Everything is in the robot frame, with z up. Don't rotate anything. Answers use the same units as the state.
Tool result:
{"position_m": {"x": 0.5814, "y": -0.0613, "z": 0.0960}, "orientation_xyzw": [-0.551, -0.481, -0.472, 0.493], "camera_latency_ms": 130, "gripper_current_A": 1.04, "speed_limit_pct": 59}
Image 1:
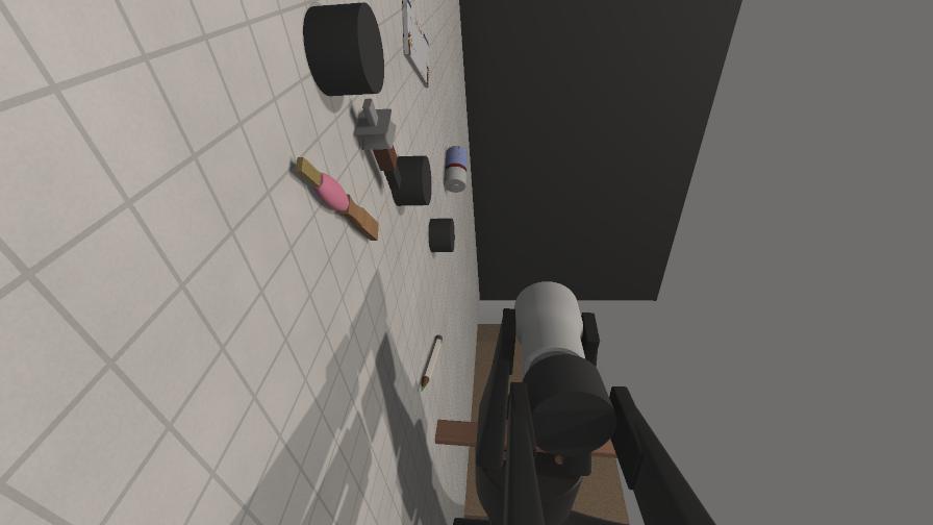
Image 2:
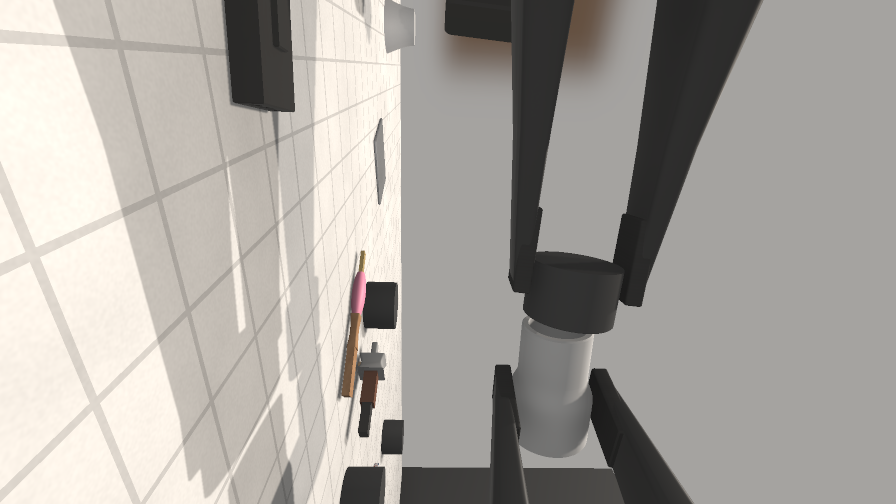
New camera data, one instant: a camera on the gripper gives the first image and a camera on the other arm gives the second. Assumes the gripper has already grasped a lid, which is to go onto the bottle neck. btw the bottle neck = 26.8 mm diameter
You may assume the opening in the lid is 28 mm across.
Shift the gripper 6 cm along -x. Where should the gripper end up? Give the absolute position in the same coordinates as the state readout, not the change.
{"x": 0.5214, "y": -0.0613, "z": 0.0960}
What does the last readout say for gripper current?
1.04 A
